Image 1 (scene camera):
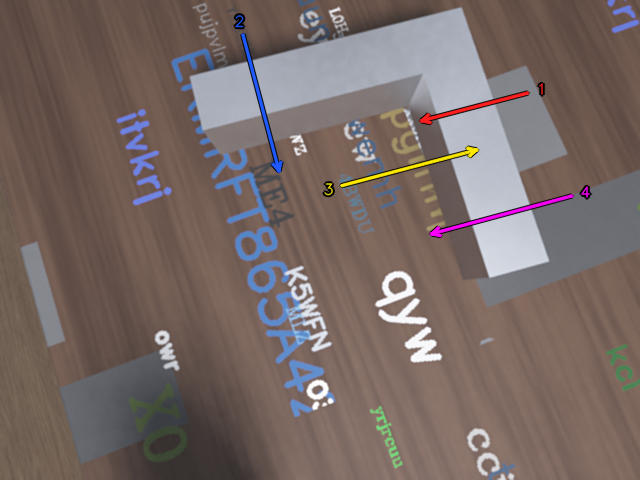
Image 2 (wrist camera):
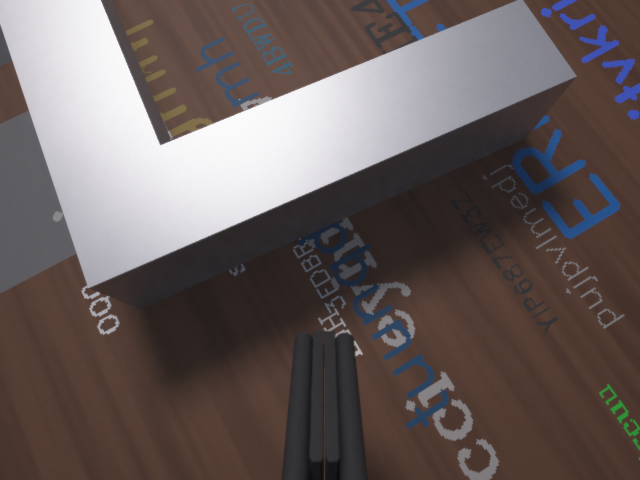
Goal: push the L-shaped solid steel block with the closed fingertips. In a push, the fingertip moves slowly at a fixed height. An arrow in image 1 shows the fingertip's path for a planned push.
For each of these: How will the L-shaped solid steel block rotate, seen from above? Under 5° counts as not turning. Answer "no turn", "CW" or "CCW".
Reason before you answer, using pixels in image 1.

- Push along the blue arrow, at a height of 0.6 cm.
Center of mass: [390, 123]
Path: [242, 34] to [278, 170]
Looking along the push, its line passes 5.9 cm right of the center of mass.
Pushing on the right turns it counterclockwise.
Answer: CCW
